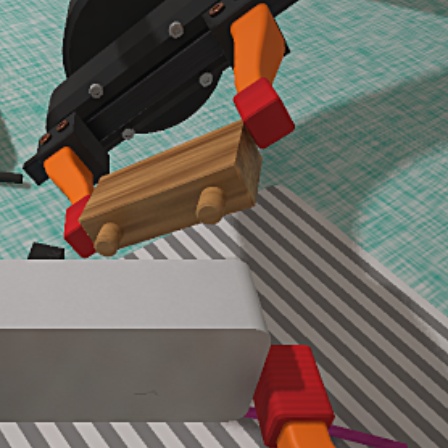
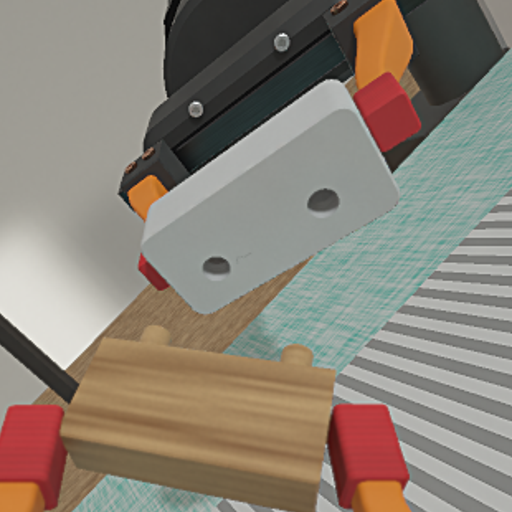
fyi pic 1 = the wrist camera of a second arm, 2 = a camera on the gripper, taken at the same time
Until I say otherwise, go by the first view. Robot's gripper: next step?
Swing the held block's back end 16.2° left, pivoting on its leading end. Twist it 32.4° counterclockwise, as seen from its back end. Move the held block 11.4 mm left and 1.4 mm to the near side. Then slide it straight in.

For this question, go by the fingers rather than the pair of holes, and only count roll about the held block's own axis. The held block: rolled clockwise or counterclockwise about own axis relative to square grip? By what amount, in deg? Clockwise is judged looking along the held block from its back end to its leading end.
counterclockwise, 6.0°
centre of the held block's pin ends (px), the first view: (153, 233)
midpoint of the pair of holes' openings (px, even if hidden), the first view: (105, 319)
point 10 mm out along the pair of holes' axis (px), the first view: (105, 285)
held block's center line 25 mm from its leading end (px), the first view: (173, 177)
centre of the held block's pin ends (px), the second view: (226, 342)
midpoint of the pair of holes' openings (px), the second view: (267, 237)
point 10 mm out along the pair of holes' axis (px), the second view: (269, 261)
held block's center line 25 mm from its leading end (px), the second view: (191, 450)
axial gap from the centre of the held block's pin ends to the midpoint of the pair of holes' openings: 28.3 mm
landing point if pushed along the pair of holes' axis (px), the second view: (226, 264)
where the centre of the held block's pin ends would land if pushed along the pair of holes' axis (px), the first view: (163, 321)
